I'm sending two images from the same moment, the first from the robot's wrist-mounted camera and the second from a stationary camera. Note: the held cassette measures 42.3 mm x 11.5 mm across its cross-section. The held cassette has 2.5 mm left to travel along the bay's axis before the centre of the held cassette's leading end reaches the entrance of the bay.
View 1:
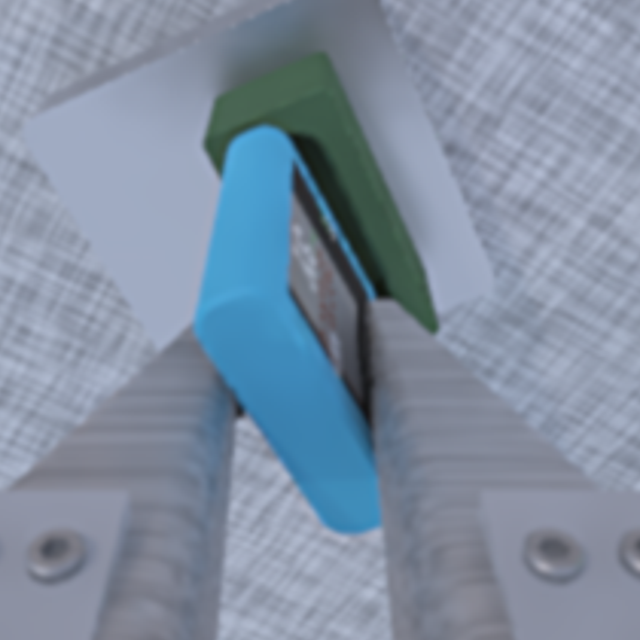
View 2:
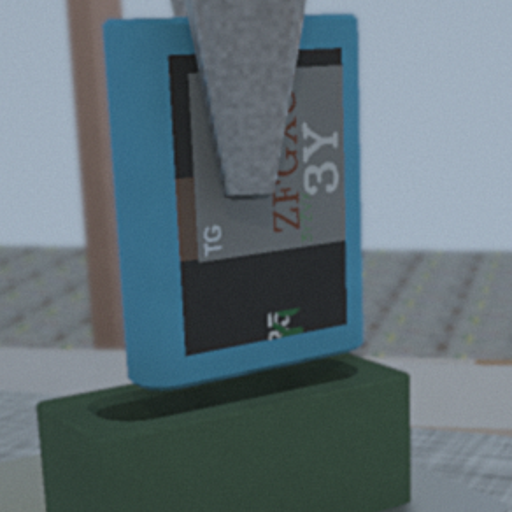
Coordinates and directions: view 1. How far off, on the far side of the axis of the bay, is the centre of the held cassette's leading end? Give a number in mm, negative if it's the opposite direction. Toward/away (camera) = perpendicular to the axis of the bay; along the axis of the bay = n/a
-4

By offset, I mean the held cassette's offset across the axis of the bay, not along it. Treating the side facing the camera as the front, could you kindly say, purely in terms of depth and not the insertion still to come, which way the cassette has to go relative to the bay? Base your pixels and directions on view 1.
Toward the back

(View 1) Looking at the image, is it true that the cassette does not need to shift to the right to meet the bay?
No

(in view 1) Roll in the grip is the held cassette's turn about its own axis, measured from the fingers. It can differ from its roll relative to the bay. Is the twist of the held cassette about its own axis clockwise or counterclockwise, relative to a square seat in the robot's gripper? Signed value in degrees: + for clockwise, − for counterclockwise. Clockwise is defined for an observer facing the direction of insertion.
-27

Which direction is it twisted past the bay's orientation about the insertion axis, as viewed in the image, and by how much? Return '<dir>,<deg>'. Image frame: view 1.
counterclockwise,2

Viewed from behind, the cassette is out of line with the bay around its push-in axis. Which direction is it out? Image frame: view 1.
Counterclockwise
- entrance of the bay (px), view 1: (327, 242)
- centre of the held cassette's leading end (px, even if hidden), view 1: (303, 228)
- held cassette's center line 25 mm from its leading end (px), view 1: (303, 302)
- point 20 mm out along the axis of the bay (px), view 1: (330, 300)
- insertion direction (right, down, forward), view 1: [0.00, -0.44, 0.90]
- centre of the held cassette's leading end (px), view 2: (250, 363)
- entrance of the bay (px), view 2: (228, 387)
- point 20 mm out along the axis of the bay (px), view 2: (222, 262)
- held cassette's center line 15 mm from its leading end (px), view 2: (246, 271)
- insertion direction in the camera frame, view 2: [0.02, 0.95, 0.30]
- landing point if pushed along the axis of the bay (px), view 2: (251, 378)
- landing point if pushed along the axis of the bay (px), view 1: (303, 222)
